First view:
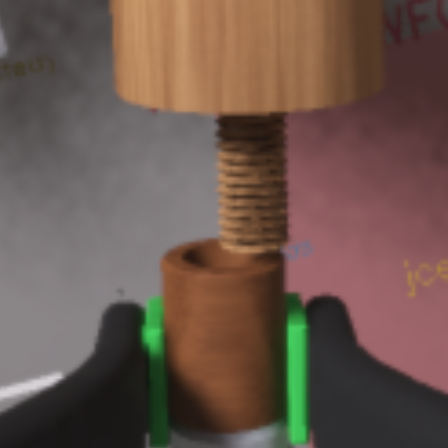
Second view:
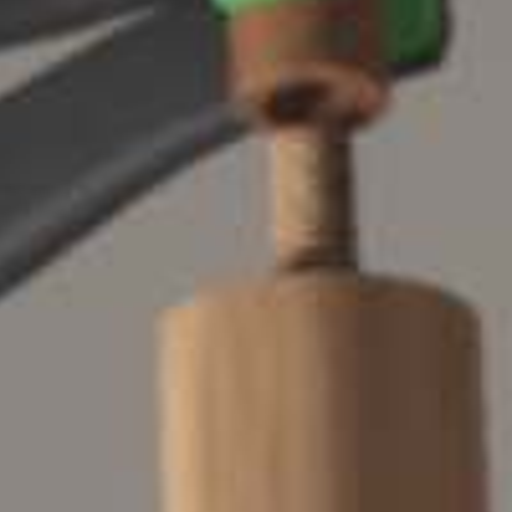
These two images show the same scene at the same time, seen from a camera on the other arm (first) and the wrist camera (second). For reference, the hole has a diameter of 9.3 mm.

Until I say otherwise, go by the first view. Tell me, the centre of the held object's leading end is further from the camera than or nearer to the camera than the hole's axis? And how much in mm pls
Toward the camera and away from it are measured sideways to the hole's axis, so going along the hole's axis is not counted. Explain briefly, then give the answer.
The first view: tip at (254, 244), hole at (223, 255)
The second view: tip at (311, 145), hole at (313, 107)
Let g be the gap along the axis, d the offset away from the first view's camera, and s the offset to the right in the first view
s ≈ 3.6 mm
In the first view it looks 1.1 mm out along the axis: 0.95 g + 0.3 d = 1.1
In the second view it looks -0.3 mm across the axis (right is positive): 0.92 d + 0.38 s = -0.3
Solving: g = 1.7 mm, d = -1.8 mm
=> nearer, 1.8 mm
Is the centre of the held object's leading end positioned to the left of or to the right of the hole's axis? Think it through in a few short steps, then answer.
Tip at (254, 244), hole at (223, 255)
Gap along the axis ≈ 1.8 mm
Pushed straight in, it lands at (254, 259)
Its miss has a component of 31.7 px to the right
Scale that way ≈ 8.89 px/mm
Offset = 31.7 / 8.89 = 3.6 mm
=> right
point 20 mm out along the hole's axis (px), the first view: (216, 80)
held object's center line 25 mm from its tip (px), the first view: (248, 19)
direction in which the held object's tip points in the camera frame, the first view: [0.02, 0.94, 0.35]
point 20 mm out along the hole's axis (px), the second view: (322, 320)
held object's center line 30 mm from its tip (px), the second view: (325, 463)
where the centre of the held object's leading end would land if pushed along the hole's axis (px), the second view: (310, 127)
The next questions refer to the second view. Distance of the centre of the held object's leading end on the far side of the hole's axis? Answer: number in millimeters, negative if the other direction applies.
4.0
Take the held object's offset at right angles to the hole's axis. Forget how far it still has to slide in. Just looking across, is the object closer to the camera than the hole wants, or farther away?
farther away
